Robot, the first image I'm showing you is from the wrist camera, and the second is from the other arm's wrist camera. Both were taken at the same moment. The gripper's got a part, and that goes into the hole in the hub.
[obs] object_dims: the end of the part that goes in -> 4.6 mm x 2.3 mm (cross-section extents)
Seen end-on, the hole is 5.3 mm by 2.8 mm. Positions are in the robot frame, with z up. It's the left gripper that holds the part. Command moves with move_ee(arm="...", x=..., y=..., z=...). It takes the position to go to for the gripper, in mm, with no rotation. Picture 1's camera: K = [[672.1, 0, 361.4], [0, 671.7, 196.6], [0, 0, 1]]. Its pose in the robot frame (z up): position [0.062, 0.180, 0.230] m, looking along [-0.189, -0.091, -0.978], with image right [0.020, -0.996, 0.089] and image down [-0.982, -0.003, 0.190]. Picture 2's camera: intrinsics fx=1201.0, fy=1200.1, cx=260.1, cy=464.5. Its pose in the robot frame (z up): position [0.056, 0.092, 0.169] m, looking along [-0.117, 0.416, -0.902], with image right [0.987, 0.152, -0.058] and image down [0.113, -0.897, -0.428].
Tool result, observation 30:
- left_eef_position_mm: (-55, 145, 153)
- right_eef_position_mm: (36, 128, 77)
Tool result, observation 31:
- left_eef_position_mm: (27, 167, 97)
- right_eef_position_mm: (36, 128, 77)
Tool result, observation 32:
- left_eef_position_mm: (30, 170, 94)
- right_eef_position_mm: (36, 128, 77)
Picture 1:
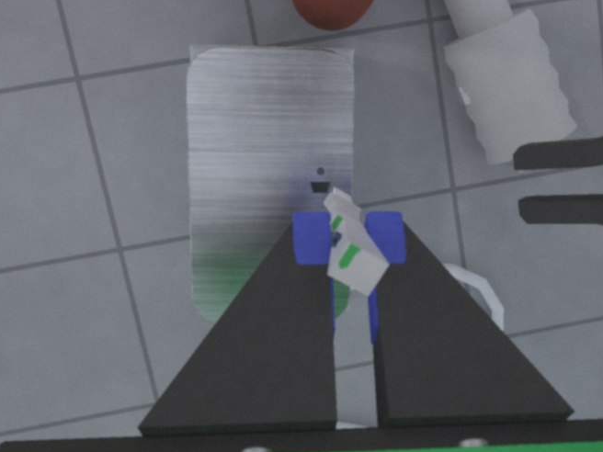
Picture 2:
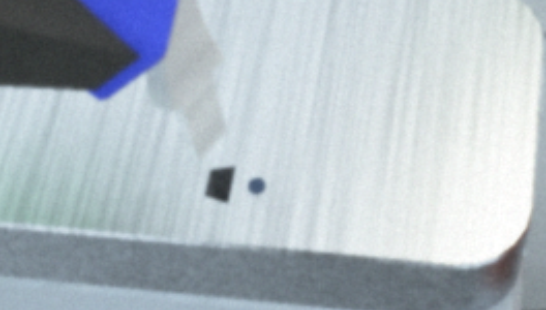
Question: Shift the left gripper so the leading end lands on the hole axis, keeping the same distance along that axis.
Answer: move_ee(arm="left", x=30, y=174, z=94)
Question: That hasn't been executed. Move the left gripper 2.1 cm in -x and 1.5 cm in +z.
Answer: move_ee(arm="left", x=9, y=170, z=109)
